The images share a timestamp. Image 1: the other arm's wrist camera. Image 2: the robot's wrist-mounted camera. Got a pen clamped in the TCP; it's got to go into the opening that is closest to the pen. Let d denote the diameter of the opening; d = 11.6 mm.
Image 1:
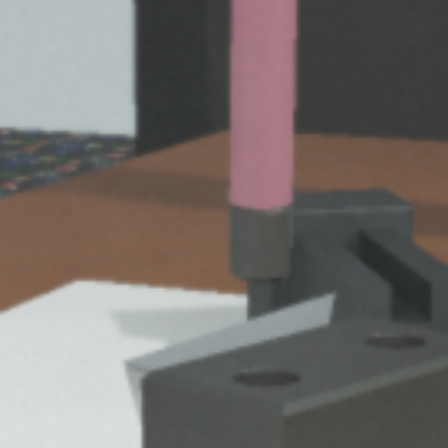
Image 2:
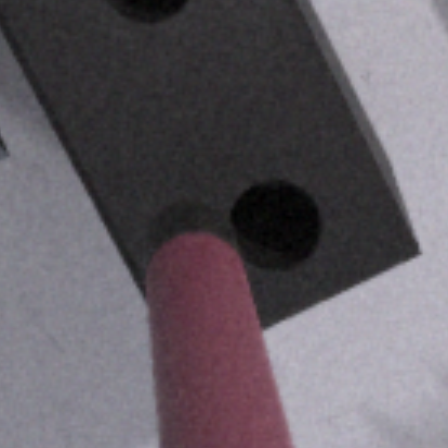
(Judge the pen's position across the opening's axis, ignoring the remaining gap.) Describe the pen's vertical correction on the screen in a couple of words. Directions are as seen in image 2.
Move it down
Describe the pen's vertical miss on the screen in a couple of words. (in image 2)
Too far up
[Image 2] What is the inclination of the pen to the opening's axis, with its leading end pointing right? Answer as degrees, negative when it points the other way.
-5
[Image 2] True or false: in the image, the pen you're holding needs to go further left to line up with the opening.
False
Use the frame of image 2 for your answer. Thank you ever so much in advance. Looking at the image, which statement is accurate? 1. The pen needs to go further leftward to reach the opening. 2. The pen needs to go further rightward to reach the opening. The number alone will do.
2
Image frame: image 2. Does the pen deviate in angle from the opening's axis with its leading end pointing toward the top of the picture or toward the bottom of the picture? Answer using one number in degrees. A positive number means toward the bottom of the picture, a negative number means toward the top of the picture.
-1
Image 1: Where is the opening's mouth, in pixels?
[266, 377]
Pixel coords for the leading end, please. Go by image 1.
[259, 275]
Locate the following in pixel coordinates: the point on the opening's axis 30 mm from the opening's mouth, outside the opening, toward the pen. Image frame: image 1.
[267, 207]
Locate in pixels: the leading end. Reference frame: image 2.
[188, 244]
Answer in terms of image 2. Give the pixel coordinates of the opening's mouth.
[273, 226]
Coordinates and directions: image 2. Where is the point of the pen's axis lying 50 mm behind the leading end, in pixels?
[219, 415]
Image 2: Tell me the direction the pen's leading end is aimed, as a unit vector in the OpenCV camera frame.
[-0.11, -0.21, 0.97]
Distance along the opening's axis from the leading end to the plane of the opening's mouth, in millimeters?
16.0 mm
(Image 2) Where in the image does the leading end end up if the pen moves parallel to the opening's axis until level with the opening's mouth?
[193, 208]
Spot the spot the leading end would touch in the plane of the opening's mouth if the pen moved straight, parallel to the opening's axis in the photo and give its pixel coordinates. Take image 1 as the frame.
[259, 362]
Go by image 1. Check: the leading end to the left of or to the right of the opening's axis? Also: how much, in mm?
left, 1.3 mm
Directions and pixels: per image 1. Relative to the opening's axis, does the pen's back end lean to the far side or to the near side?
near side
